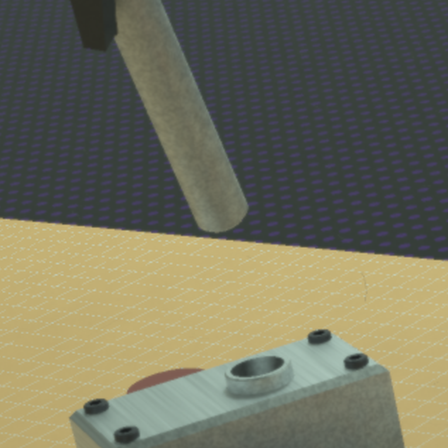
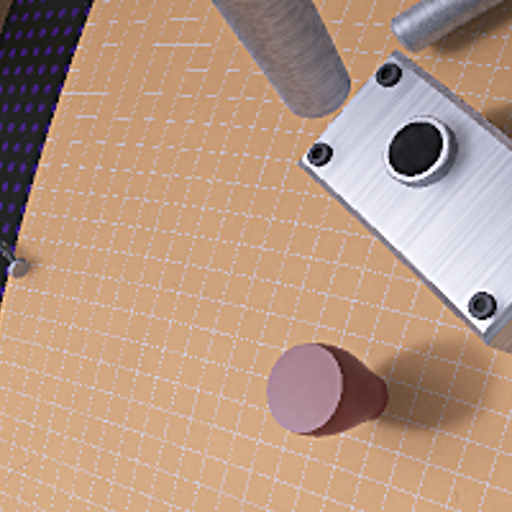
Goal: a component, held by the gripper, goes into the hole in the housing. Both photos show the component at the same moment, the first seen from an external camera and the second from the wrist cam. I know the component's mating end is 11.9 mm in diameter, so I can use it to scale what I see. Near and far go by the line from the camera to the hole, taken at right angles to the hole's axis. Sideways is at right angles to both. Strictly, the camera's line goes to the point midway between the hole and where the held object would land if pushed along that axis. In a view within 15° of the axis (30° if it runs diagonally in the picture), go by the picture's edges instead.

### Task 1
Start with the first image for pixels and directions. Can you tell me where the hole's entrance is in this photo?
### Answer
(257, 366)
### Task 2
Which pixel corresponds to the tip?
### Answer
(224, 218)
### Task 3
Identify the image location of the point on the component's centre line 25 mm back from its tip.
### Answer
(185, 129)
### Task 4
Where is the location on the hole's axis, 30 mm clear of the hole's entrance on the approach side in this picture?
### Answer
(230, 242)
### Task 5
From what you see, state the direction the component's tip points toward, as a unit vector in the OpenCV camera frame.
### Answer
[0.23, 0.71, 0.67]
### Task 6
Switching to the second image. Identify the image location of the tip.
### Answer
(318, 91)
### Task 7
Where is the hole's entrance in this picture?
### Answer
(415, 148)
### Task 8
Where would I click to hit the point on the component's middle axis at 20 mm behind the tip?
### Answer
(290, 43)
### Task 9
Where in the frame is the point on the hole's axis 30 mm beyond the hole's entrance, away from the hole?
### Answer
(335, 100)
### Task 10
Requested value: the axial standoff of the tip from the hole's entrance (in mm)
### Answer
36
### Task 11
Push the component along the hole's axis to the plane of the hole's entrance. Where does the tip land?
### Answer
(415, 148)
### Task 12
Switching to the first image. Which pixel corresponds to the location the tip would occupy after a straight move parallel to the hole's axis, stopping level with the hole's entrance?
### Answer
(257, 366)
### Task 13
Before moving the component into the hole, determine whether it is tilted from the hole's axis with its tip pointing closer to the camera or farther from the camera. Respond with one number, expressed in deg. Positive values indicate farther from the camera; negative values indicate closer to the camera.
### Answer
18
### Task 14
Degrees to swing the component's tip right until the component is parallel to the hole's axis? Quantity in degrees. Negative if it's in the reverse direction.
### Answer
-9
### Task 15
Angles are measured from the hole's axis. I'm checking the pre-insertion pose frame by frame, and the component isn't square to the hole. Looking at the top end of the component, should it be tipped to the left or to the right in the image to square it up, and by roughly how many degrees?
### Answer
To the right, about 9°
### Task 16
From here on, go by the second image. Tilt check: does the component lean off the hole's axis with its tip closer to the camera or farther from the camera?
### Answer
farther
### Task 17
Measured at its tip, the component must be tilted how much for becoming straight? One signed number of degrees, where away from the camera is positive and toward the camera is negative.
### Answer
-16°
